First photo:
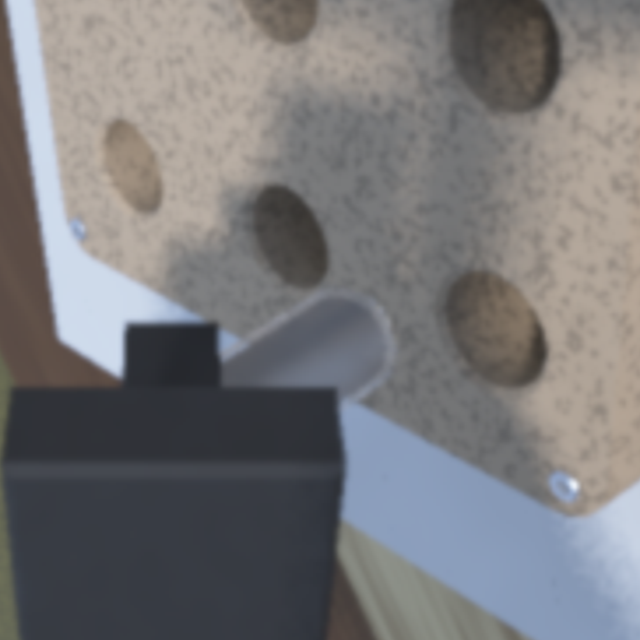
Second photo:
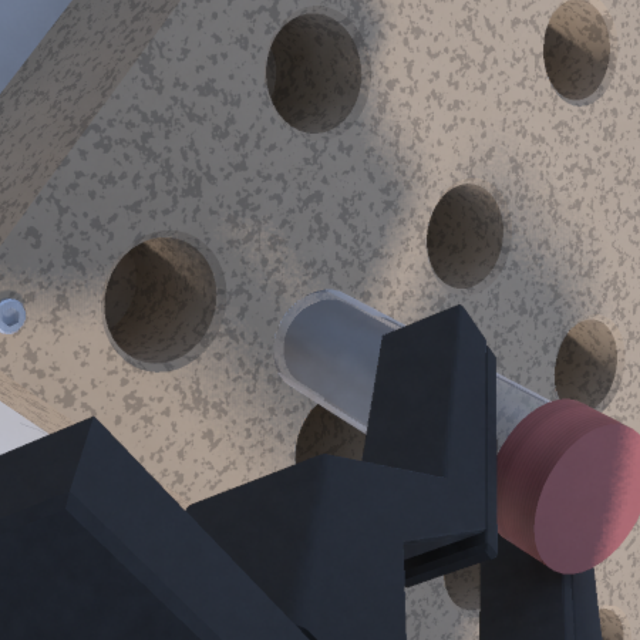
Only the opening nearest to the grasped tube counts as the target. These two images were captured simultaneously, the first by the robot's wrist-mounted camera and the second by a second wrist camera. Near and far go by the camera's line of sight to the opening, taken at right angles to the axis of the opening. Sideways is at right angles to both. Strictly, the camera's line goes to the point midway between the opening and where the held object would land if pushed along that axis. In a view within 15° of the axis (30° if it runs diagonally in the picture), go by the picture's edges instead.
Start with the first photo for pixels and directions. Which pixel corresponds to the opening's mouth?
(489, 333)
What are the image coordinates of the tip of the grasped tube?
(354, 334)
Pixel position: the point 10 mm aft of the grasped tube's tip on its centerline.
(303, 368)
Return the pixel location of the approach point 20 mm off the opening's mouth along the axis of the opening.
(377, 398)
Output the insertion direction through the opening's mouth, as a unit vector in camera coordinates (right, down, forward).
[0.78, -0.37, 0.51]
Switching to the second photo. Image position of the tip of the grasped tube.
(314, 337)
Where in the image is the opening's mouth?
(166, 301)
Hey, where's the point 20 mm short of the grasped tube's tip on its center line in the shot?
(415, 396)
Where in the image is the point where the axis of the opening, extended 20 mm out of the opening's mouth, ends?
(258, 323)
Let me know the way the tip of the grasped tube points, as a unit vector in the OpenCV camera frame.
[-0.64, -0.29, 0.71]
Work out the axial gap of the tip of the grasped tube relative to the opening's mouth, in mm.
20
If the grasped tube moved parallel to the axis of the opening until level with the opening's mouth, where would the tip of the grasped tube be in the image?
(220, 314)
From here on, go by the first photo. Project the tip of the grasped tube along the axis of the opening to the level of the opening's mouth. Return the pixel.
(470, 271)
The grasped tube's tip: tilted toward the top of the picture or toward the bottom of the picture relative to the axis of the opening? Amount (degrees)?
3.9° up
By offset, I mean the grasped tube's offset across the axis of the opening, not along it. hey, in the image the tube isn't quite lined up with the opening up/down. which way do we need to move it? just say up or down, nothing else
down
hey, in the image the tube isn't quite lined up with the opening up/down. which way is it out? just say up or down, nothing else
up
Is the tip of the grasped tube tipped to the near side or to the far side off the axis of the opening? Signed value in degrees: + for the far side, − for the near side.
9.6
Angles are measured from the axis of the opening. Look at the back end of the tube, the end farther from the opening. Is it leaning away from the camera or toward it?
Toward it
